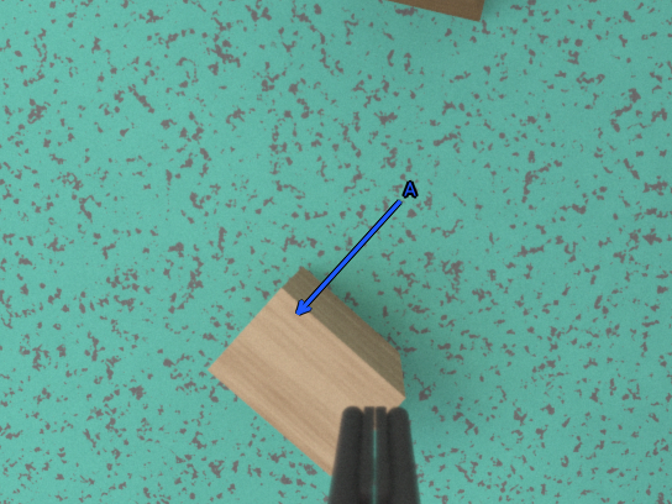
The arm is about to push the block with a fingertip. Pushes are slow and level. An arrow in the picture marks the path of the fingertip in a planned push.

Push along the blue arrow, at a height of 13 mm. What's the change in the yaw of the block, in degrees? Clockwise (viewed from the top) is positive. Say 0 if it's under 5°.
-36
